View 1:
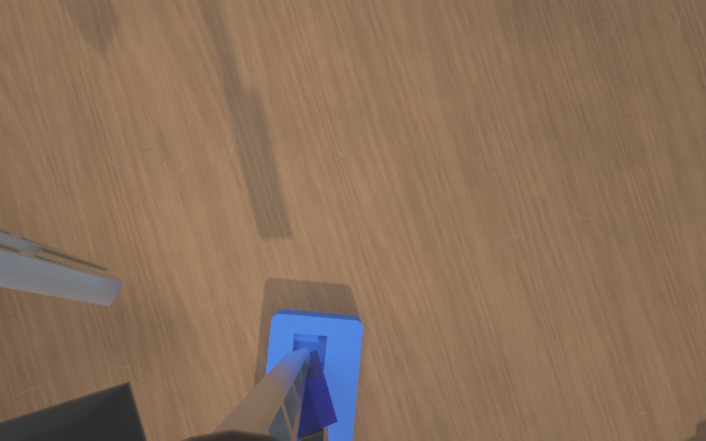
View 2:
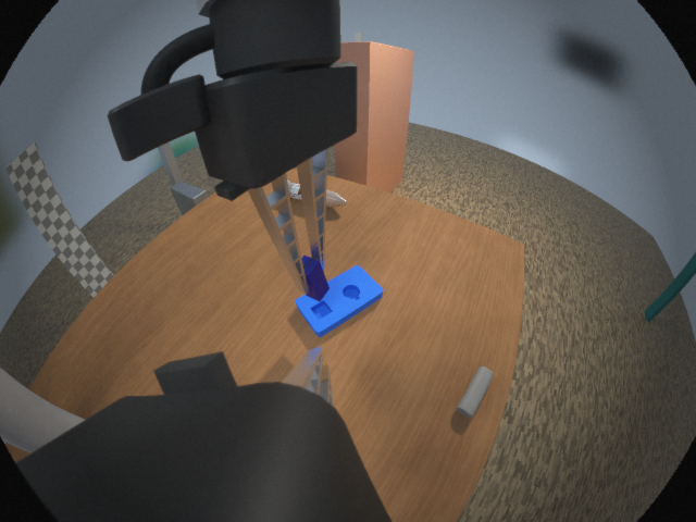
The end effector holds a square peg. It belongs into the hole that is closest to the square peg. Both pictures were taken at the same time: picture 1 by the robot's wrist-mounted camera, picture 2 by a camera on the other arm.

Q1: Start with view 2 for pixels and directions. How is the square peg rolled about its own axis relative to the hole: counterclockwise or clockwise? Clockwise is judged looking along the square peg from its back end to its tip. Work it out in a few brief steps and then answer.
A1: Across its tip, its midline runs from (312, 298) to (322, 285)
Matched to the hole, that would run from (310, 297) to (325, 287)
So it's rolled about 23° counterclockwise
So: Counterclockwise
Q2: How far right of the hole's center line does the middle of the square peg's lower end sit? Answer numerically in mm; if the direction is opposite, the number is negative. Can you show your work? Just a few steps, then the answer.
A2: Tip at (317, 292), hole at (321, 309)
Gap along the axis ≈ 33.4 mm
Pushed straight in, it lands at (321, 309)
Its miss has a component of 0.1 px left
Scale that way ≈ 0.92 px/mm
Offset = 0.1 / 0.92 = 0.1 mm
So: -0.1
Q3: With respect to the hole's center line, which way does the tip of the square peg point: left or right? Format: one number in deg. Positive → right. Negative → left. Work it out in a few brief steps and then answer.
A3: Tip at (317, 292)
30 mm back along its center line: (309, 272)
If it were straight, that would be at (314, 272)
The difference has a component of 4.9 px left
At about 1.13 px/mm, that's 4.9 / 1.13 = 4.3 mm
Its back end leans asin(4.3 / 30) = 8° that way, so its tip points right
So: 8
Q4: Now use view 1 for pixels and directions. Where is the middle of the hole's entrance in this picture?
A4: (308, 351)
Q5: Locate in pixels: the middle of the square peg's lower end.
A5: (304, 375)
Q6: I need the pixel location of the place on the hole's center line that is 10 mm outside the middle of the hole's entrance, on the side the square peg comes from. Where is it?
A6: (307, 357)
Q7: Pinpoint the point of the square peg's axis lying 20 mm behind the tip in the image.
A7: (305, 388)
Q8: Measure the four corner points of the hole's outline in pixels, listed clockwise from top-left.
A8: (294, 333), (326, 336), (323, 369), (290, 366)
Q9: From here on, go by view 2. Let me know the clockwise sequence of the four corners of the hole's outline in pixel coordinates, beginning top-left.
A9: (310, 308), (323, 300), (332, 311), (318, 319)
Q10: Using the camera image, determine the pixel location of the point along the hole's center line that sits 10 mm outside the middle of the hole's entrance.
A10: (320, 304)
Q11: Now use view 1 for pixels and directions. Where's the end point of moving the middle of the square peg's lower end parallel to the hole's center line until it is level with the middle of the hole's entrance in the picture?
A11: (309, 351)
